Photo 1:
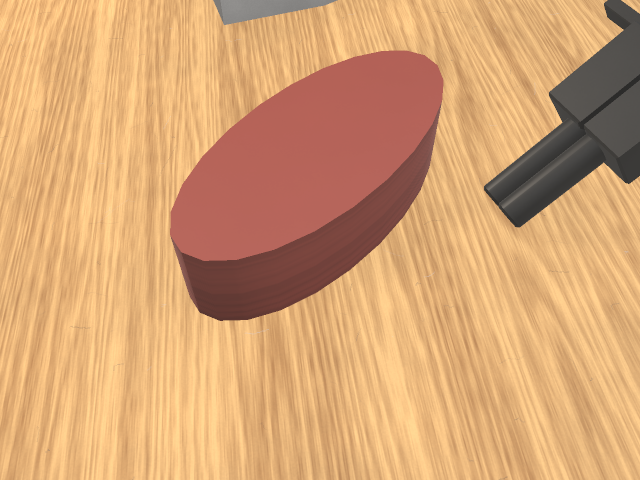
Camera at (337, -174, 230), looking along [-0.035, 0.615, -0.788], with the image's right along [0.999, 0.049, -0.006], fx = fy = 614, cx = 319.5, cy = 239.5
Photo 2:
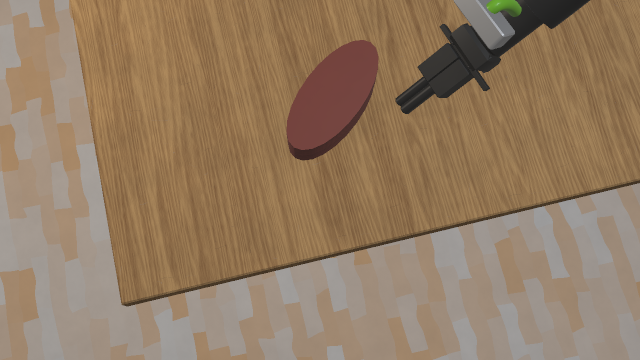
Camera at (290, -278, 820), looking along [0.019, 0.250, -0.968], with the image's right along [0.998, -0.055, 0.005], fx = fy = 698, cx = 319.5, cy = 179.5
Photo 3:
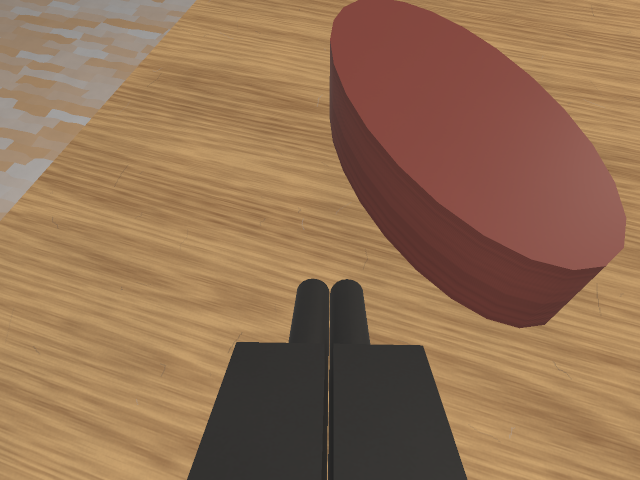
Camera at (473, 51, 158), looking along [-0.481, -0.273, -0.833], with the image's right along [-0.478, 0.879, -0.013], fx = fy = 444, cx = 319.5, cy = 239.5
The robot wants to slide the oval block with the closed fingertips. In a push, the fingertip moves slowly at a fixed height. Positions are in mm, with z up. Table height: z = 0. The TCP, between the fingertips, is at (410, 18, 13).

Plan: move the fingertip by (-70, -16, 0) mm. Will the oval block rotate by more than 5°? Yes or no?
Yes

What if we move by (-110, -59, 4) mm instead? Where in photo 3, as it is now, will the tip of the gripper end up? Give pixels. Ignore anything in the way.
(328, 71)
